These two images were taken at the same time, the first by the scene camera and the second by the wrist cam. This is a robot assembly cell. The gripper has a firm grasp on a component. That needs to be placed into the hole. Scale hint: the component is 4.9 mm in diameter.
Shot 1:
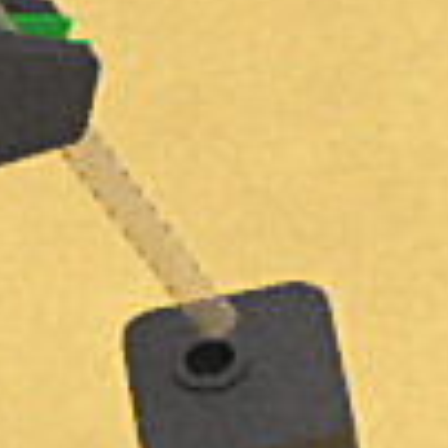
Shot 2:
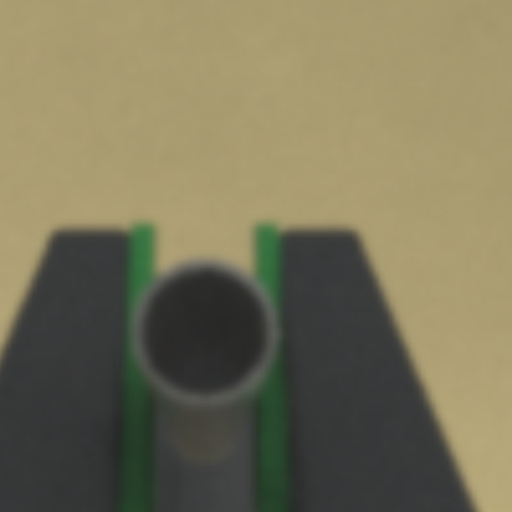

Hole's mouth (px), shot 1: (209, 357)
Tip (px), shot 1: (218, 324)
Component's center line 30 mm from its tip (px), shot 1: (102, 173)
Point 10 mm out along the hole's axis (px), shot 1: (198, 304)
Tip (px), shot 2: (204, 429)
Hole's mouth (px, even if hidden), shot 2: (114, 479)
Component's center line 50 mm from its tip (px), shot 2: (204, 387)
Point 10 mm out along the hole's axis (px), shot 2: (128, 435)
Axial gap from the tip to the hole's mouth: 11 mm
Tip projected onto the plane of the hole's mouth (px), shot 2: (184, 478)
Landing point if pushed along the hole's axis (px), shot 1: (230, 383)

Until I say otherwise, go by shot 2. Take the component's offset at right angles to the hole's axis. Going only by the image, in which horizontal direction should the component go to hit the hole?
Leftward

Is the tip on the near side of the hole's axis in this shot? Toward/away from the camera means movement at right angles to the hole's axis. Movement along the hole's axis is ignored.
No

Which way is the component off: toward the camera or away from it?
Away from the camera, 2 mm.

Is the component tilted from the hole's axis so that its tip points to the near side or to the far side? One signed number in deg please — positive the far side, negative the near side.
19

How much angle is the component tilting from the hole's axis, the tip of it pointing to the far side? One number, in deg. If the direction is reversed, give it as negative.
19

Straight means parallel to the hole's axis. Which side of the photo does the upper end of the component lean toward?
The left.

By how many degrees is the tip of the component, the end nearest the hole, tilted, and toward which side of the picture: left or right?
2° to the right

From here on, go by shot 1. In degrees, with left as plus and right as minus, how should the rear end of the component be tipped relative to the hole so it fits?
-19°

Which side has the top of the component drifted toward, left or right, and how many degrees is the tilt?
Left, 19°

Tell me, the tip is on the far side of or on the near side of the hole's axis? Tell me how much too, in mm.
Near side, 5 mm

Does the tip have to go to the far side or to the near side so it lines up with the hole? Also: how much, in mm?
Far side, 5 mm
